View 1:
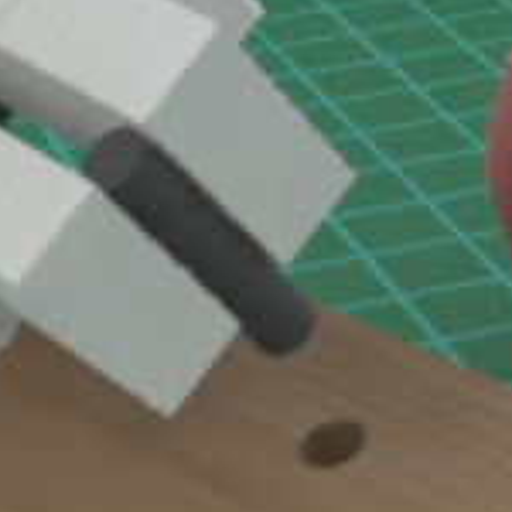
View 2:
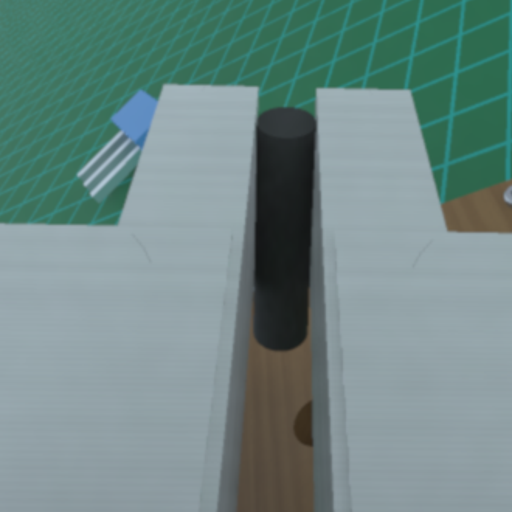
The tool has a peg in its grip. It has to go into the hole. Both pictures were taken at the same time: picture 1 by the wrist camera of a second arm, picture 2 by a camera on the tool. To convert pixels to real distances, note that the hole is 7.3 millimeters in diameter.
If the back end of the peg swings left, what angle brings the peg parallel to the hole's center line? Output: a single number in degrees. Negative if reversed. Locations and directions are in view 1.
-18
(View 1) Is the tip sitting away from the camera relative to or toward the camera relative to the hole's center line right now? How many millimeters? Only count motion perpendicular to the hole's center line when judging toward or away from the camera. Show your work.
View 1: tip at (286, 326), hole at (332, 443)
View 2: tip at (280, 330), hole at (319, 420)
Let g be the gap along the axis, d the offset away from view 1's camera, and s the offset to the right in view 1
s ≈ 0.0 mm
In view 1 it looks 12.3 mm out along the axis: 0.78 g + 0.63 d = 12.3
In view 2 it looks 10.9 mm out along the axis: 0.69 g - 0.53 d + 0.5 s = 10.9
Solving: g = 15.8 mm, d = 0.0 mm
Answer: 0.0 mm
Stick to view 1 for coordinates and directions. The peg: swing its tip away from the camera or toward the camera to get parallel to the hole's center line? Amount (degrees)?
toward, 10°
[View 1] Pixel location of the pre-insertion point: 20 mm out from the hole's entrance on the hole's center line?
(273, 293)
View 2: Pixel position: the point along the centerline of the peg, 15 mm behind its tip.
(283, 228)
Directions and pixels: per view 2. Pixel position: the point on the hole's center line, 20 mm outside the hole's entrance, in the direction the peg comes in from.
(269, 304)
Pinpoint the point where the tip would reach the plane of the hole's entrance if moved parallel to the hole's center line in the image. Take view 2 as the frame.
(319, 420)
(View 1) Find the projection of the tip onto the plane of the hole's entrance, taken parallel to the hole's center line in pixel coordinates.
(332, 444)
